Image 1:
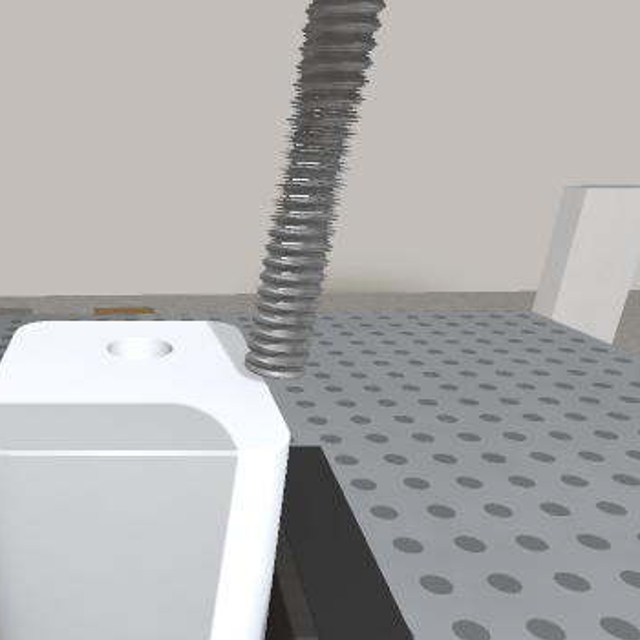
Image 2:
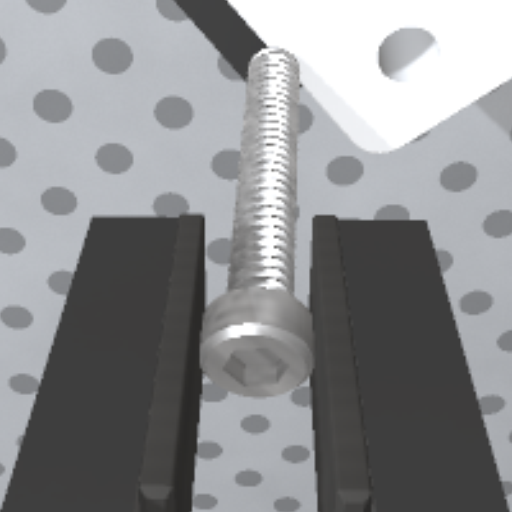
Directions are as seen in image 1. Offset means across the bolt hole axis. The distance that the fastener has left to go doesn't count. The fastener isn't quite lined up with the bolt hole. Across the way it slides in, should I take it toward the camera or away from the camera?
away
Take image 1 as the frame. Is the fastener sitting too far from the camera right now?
No
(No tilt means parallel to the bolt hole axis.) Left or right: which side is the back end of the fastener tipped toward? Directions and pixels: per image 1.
Right
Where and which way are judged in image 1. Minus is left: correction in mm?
-13.5 mm
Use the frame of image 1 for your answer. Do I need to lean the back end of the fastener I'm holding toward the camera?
Yes.
